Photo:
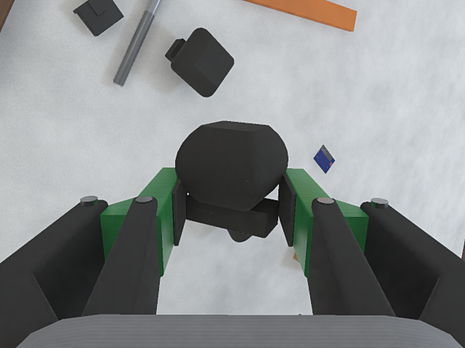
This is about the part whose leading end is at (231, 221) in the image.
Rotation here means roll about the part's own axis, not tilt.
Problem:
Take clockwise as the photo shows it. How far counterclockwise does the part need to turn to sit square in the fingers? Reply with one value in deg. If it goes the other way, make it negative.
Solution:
+26
